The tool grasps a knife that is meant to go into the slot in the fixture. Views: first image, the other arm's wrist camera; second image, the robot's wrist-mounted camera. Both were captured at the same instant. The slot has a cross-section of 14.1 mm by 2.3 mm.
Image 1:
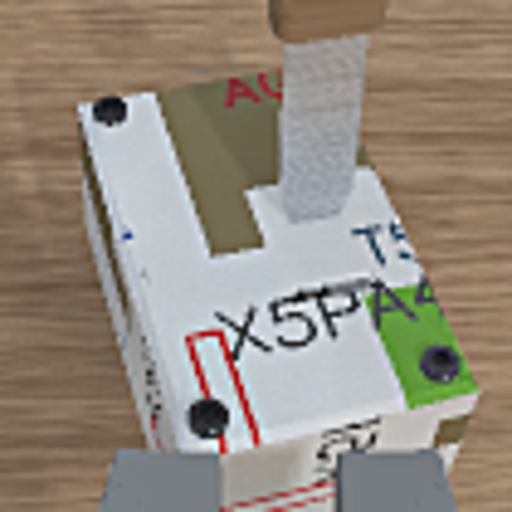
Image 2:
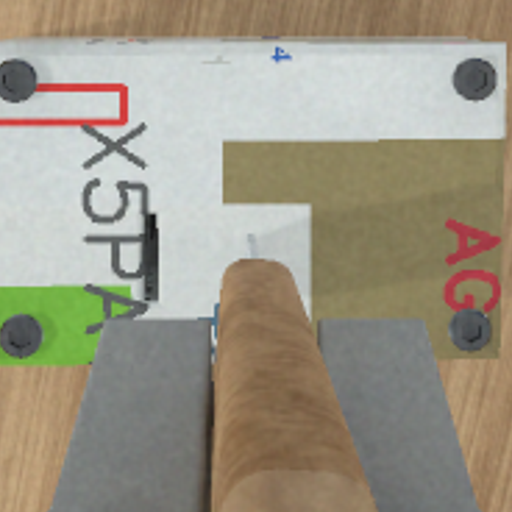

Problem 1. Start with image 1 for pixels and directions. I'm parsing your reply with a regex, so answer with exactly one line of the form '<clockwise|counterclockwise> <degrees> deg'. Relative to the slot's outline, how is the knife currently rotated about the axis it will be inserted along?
clockwise 4.5 deg
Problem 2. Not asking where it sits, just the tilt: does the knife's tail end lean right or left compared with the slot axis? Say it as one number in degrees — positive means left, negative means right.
2.8
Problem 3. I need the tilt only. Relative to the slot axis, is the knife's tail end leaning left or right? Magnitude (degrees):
2.8° left
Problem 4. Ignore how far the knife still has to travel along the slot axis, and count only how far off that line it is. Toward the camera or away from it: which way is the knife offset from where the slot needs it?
Away
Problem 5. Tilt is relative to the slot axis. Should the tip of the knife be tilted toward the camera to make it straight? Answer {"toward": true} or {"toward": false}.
{"toward": true}
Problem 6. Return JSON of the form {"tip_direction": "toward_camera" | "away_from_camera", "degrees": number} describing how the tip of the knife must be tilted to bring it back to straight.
{"tip_direction": "toward_camera", "degrees": 2.5}
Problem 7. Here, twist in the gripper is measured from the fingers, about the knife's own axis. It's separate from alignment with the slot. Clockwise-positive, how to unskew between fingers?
-4.3°
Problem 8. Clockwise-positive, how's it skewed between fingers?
+4.3°
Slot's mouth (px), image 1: (333, 287)
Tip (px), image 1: (314, 219)
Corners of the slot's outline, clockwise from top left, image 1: (291, 290), (369, 273), (373, 284), (296, 300)
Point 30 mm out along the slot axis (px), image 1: (353, 167)
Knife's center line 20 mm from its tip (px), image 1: (319, 144)
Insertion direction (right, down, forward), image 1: [-0.07, 0.61, 0.79]
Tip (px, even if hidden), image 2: (246, 268)
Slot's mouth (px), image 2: (150, 258)
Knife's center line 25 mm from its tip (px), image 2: (250, 296)
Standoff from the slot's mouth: 0.4 mm
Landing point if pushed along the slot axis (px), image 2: (246, 268)
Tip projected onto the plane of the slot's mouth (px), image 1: (314, 220)
